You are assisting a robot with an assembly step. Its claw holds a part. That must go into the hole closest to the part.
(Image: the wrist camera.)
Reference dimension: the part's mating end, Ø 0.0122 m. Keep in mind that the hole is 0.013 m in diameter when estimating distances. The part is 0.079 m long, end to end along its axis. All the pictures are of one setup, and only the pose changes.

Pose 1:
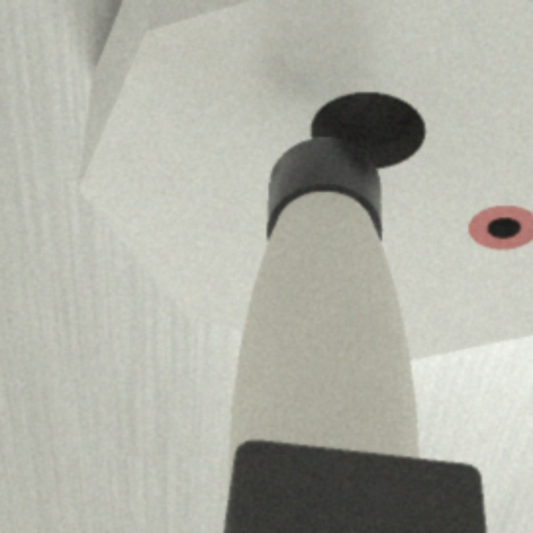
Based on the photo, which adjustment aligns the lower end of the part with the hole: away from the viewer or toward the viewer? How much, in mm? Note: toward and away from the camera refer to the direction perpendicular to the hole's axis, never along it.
Away, 0.7 mm
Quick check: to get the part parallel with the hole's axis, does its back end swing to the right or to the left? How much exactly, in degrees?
Left, 1 deg
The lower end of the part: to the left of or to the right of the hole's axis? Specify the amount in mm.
Left, 4.6 mm
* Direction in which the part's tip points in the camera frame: [0.00, -0.72, 0.70]

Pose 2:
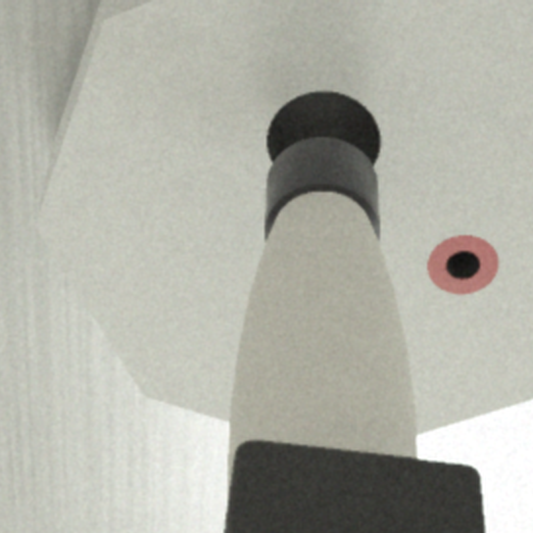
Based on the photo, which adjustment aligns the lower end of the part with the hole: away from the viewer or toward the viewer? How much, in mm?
0.0 mm
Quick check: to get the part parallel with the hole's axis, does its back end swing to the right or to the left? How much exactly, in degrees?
0 deg
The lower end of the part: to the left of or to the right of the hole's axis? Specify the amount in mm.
Left, 0.2 mm
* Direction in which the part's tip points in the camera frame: [-0.01, -0.72, 0.70]

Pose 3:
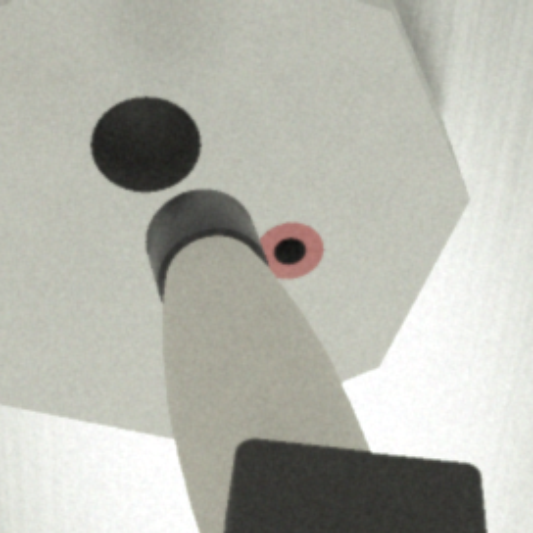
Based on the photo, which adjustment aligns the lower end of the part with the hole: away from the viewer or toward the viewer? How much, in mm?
Toward, 1.2 mm
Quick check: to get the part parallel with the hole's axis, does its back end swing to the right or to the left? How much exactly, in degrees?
Left, 5 deg
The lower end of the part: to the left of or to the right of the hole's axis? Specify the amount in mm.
Right, 4.7 mm
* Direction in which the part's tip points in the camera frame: [-0.22, -0.63, 0.74]

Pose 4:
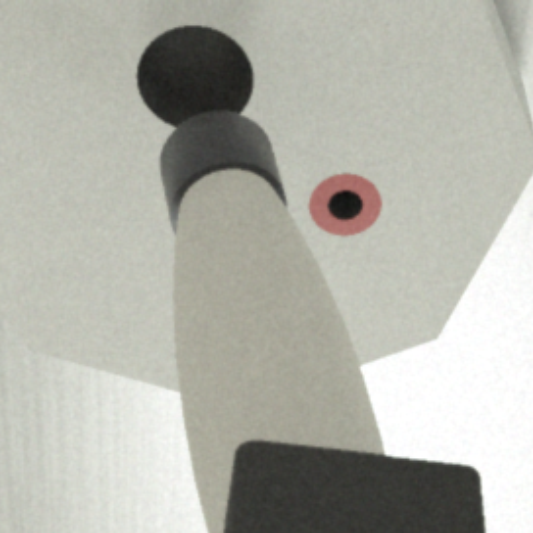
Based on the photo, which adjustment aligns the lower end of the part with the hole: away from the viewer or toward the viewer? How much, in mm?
Toward, 2.6 mm
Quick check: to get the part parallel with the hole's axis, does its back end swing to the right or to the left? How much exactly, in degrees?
Left, 9 deg
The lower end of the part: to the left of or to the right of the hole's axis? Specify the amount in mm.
Right, 2.4 mm
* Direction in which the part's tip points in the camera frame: [-0.19, -0.75, 0.64]

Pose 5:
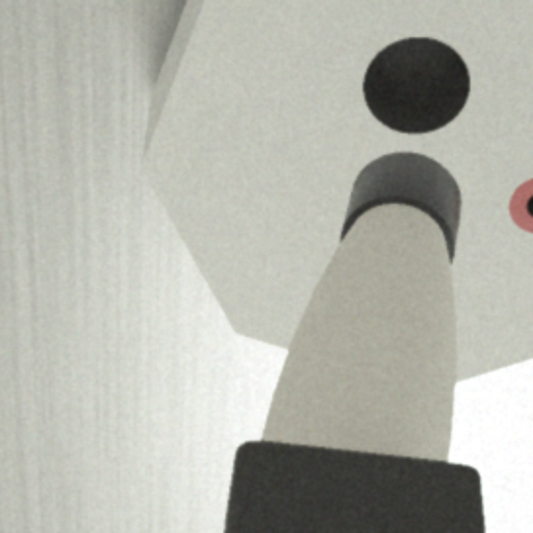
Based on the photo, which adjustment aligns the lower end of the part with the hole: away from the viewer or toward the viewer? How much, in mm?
Away, 0.5 mm
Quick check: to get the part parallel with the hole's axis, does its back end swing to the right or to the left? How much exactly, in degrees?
Right, 8 deg
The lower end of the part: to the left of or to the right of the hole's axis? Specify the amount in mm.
Left, 2.0 mm
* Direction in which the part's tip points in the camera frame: [0.14, -0.69, 0.71]

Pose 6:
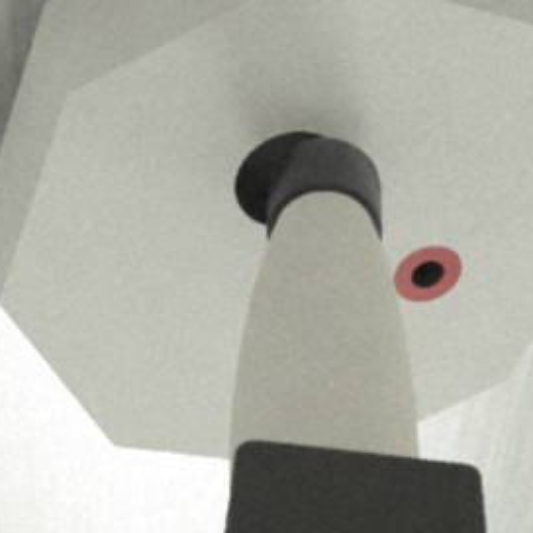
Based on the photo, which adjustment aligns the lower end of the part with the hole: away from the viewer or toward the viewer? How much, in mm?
Away, 0.6 mm
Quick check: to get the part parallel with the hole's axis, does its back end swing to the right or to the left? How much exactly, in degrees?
Right, 12 deg
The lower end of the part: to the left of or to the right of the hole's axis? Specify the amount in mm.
Right, 3.3 mm
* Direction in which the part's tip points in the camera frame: [0.00, -0.72, 0.70]

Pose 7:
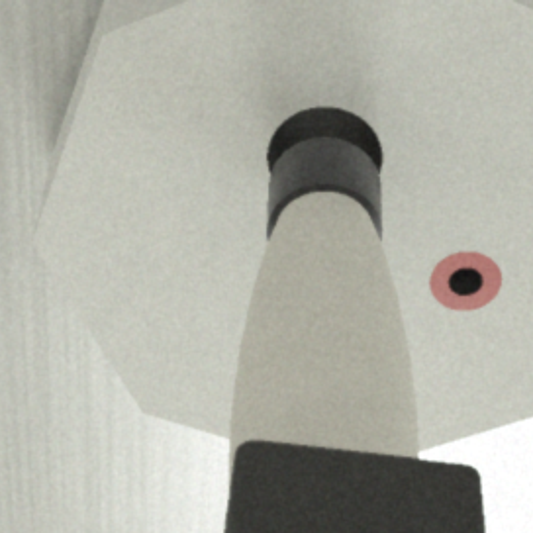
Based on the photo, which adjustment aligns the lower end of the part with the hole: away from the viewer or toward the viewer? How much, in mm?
0.0 mm
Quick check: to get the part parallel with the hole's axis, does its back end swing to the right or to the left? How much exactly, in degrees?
0 deg
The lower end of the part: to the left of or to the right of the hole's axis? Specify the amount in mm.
0.0 mm
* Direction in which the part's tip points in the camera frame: [0.00, -0.72, 0.70]

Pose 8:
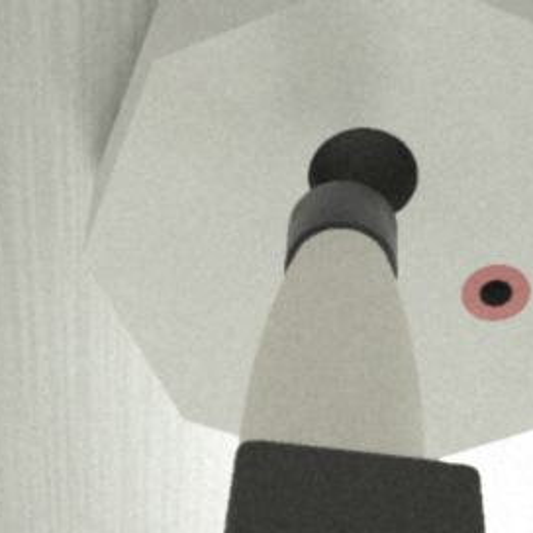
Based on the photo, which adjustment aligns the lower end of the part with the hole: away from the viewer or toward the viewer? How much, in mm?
Away, 0.6 mm
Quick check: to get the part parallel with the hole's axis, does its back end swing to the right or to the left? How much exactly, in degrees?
Right, 2 deg
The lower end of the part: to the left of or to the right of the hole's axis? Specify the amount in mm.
Left, 2.4 mm
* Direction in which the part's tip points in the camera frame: [0.03, -0.65, 0.76]
